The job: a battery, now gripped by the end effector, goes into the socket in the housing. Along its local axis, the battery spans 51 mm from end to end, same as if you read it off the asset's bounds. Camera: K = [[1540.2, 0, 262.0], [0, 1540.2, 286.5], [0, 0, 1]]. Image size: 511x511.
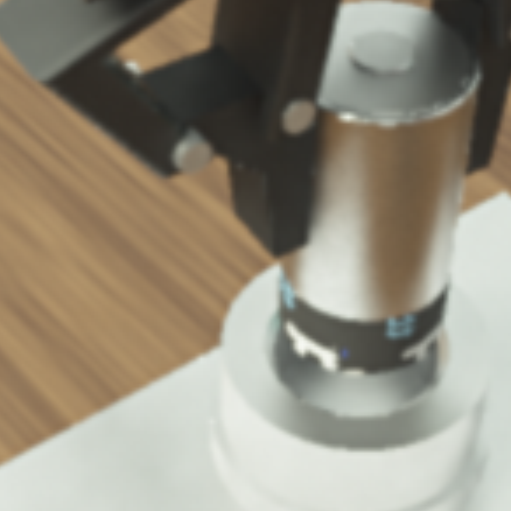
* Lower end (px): [361, 312]
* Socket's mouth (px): [357, 344]
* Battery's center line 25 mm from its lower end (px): [370, 195]
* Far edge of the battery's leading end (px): [366, 254]
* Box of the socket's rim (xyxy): [273, 283, 440, 408]
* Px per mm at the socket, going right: 6.3
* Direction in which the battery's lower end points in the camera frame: [-0.01, 0.69, 0.72]
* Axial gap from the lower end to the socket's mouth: 7.2 mm
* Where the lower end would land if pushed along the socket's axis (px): [358, 343]
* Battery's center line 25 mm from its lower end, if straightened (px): [371, 195]
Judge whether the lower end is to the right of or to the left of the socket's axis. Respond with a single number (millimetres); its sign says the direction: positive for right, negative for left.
0.2
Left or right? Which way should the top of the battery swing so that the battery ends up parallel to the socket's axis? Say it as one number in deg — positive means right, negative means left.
0
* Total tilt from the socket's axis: 0 deg
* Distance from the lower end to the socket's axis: 0.3 mm
